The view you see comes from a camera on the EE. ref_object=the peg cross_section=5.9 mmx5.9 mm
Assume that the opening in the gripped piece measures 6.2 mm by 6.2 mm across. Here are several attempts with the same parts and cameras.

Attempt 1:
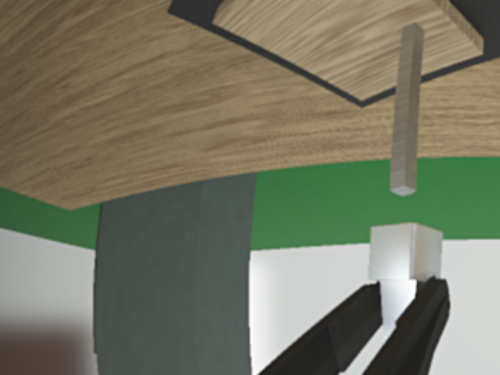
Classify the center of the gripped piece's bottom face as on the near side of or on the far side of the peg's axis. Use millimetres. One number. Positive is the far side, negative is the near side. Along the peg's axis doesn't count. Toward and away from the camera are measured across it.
-4.2

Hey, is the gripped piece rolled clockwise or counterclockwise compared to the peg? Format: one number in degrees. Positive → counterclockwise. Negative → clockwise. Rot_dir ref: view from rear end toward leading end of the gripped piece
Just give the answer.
-4
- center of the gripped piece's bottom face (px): (407, 229)

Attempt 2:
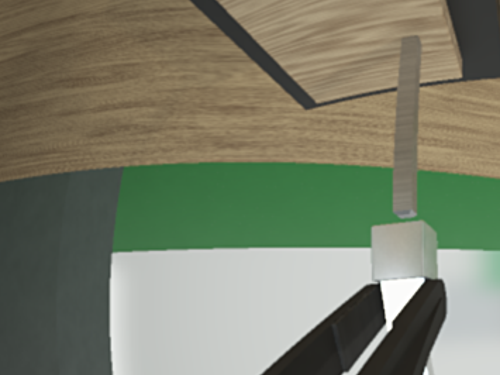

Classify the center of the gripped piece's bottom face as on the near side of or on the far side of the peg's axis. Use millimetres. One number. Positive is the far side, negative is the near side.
0.0

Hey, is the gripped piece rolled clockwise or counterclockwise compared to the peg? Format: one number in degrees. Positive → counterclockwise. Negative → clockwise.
0
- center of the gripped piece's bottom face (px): (405, 229)

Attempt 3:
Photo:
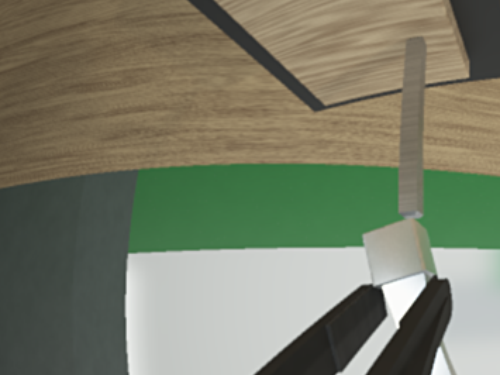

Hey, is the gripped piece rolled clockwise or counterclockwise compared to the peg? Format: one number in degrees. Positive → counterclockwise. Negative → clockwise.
-2
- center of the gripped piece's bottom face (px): (395, 231)

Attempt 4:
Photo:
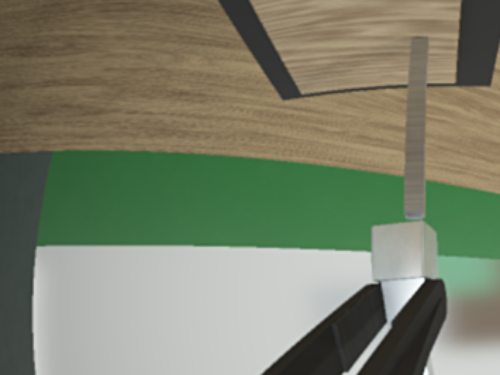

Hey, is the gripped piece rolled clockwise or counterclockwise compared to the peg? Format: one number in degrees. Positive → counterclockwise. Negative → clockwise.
12
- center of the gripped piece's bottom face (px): (405, 229)

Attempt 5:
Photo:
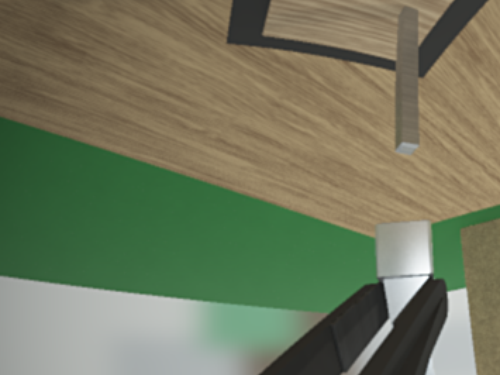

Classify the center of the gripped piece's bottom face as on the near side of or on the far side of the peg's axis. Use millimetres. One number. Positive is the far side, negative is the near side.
5.1

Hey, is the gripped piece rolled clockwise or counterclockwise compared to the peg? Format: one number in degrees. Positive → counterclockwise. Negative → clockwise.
27
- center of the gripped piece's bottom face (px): (404, 230)

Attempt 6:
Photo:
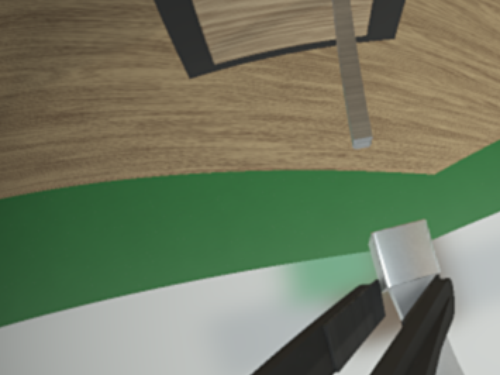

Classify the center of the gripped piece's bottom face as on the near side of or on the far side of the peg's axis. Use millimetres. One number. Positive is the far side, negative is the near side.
0.7

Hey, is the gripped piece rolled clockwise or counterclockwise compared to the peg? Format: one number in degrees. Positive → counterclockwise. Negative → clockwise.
1
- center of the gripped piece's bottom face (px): (395, 231)
